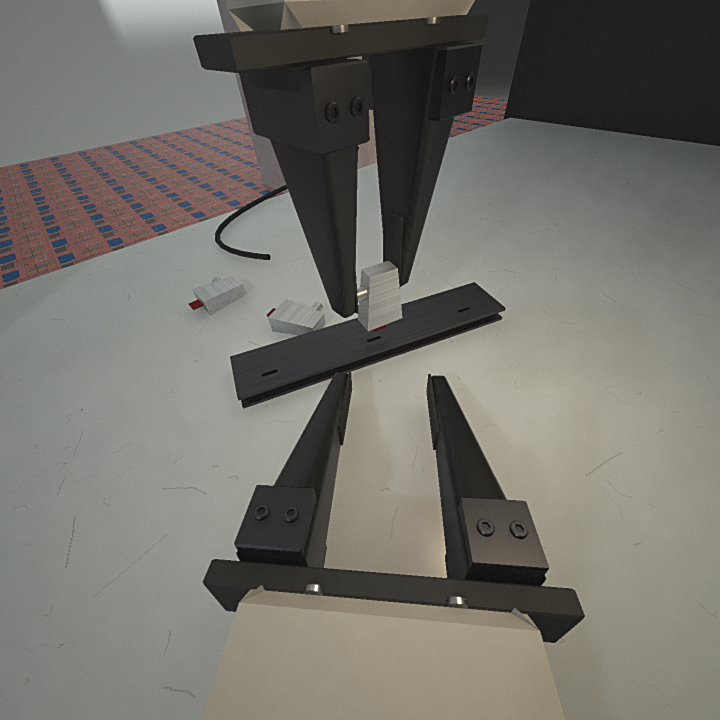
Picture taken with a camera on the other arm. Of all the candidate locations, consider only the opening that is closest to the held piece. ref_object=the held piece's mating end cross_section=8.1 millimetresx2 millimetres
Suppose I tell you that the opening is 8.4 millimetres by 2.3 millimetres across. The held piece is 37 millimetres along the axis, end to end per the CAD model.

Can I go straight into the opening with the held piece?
No. Turn the held piece 5° clockwise, as seen from its top. Move the held piece 0.34 cm left. Then push it straight in.
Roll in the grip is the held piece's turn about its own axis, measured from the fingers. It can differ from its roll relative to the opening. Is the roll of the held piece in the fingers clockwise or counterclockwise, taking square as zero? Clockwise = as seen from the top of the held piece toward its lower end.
clockwise
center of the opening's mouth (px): (374, 339)
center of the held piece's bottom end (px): (379, 328)
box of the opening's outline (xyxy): [367, 336, 381, 342]
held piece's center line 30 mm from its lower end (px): (379, 281)
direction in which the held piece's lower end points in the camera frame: [0.05, 0.68, 0.74]
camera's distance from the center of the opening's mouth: 18.2 cm
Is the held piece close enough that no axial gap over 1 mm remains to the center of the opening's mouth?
no
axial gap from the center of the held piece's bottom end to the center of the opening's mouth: 0.81 cm
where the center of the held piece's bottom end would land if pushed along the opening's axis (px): (380, 339)
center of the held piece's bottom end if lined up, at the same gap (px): (373, 328)
